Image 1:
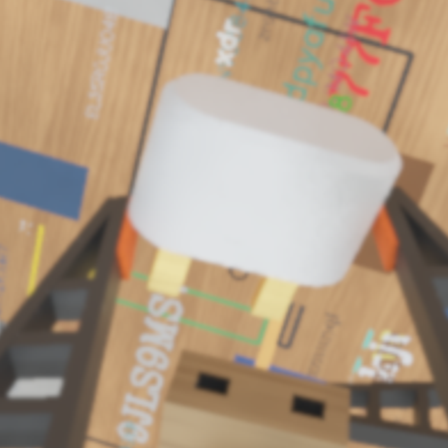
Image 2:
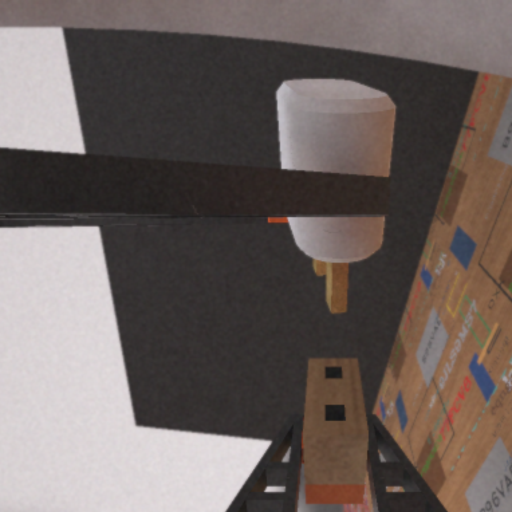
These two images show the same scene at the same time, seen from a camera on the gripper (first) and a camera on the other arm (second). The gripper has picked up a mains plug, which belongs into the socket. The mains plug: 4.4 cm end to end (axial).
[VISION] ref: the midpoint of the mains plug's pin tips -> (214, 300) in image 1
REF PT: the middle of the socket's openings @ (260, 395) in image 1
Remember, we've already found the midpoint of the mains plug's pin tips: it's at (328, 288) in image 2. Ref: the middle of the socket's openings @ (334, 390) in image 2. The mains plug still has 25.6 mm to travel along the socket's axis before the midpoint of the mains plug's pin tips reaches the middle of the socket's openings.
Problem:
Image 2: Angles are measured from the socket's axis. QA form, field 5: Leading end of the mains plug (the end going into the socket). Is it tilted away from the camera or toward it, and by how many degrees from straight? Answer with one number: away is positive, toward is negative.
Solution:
10°
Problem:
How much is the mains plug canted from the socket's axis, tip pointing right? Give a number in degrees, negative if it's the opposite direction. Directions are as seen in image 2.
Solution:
0
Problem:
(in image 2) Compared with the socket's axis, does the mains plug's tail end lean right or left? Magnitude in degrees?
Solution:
0°
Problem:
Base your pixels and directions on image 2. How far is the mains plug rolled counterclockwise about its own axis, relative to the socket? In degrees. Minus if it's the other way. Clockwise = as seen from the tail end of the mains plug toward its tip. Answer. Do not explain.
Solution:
11
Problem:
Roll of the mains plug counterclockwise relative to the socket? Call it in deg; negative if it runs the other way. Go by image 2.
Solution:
11
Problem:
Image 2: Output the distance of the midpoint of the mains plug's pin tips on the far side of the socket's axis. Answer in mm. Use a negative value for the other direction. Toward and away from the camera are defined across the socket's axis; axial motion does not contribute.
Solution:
13
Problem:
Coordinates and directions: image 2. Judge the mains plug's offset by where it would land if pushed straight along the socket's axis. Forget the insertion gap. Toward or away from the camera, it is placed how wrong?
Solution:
Too far away from the camera
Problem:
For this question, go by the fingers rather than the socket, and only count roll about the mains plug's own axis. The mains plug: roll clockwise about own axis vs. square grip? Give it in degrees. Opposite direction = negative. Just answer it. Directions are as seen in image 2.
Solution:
1
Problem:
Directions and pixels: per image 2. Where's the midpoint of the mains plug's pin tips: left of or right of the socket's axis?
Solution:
Left
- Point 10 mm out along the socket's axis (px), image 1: (267, 363)
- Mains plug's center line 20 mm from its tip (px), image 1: (244, 225)
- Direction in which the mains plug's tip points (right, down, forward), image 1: [-0.30, 0.81, 0.51]
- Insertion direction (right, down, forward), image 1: [-0.14, 0.85, 0.50]
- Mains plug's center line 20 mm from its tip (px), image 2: (328, 212)
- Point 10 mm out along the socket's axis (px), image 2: (334, 359)
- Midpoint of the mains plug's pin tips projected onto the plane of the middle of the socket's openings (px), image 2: (327, 368)
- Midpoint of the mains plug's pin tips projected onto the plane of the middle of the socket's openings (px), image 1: (200, 386)
